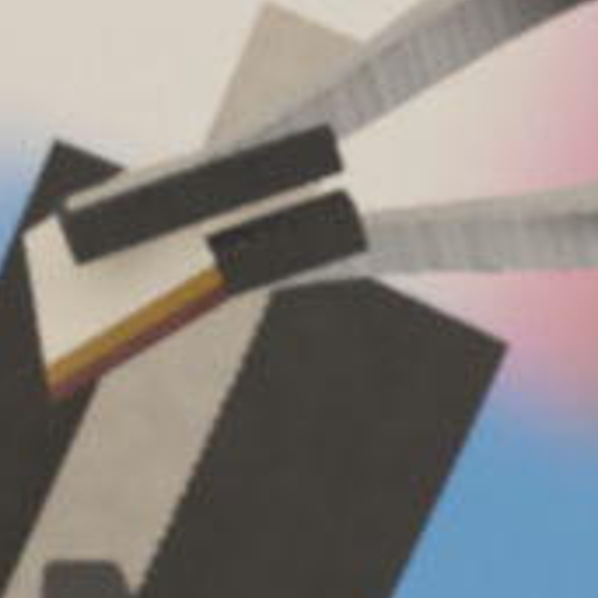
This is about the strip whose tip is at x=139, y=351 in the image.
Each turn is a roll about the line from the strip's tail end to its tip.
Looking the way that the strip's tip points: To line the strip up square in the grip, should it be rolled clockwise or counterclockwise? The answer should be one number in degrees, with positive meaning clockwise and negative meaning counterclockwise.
-12.8
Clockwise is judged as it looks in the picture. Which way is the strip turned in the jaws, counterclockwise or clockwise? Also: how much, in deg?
counterclockwise, 12.8°
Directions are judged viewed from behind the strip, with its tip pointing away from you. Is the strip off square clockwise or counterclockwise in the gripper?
clockwise
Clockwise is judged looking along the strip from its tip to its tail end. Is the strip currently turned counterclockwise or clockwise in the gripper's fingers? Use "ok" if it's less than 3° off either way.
counterclockwise
